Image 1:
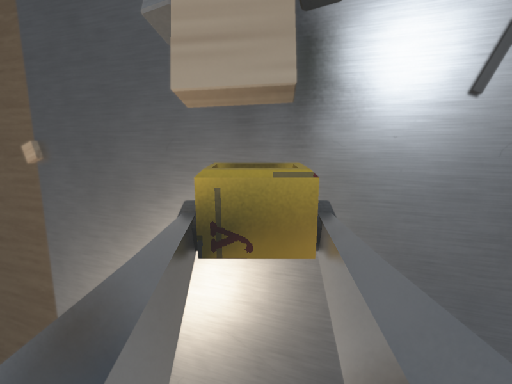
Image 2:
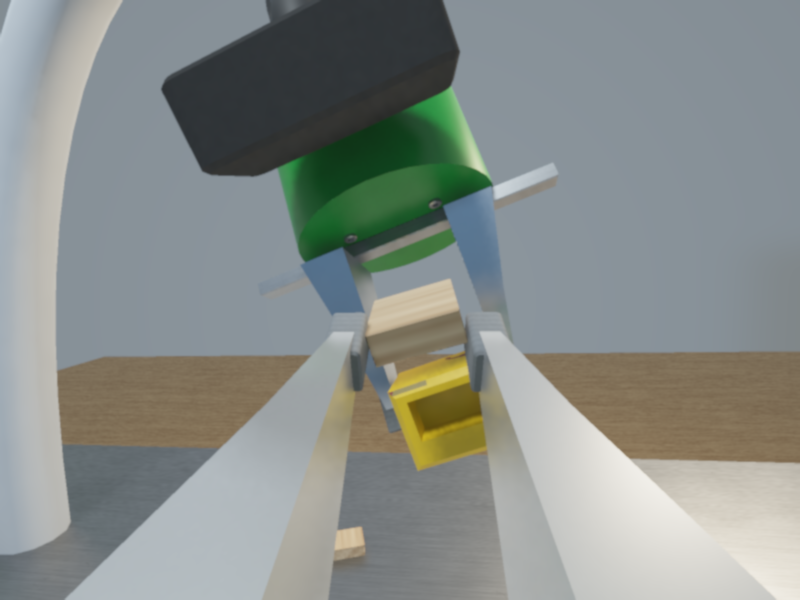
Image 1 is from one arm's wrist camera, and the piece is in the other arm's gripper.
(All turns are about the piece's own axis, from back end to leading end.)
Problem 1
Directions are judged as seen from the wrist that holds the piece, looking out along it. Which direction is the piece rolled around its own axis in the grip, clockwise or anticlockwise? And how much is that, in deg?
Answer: Anticlockwise, 17 degrees
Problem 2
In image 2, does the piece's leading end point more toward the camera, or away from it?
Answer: Away
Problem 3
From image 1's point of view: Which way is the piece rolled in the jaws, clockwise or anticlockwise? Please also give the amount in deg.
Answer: Clockwise, 17 degrees
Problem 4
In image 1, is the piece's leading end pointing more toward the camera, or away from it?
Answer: Toward
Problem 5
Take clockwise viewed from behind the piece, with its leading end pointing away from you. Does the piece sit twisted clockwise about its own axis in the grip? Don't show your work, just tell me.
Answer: No
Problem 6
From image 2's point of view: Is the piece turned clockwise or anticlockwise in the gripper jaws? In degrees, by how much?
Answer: Anticlockwise, 17 degrees
